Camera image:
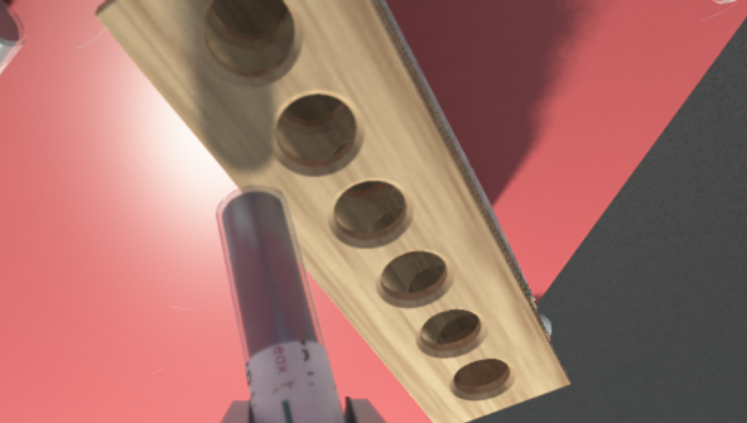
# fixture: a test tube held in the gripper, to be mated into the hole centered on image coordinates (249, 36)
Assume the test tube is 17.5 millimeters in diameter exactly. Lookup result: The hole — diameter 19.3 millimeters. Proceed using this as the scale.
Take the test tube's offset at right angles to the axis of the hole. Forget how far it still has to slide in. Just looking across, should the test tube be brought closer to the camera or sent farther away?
closer
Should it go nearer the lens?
Yes
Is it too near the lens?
No
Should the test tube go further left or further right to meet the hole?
left
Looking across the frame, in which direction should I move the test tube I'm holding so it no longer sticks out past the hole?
To the left.
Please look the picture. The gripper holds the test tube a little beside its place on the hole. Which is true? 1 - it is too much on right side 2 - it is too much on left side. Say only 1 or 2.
1
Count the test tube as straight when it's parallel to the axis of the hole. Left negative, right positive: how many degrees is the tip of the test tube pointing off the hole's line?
-11°
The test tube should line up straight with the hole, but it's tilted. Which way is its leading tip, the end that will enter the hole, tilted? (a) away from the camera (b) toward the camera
b
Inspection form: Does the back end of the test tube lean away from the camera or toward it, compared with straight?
The back end leans 15° away from the camera.
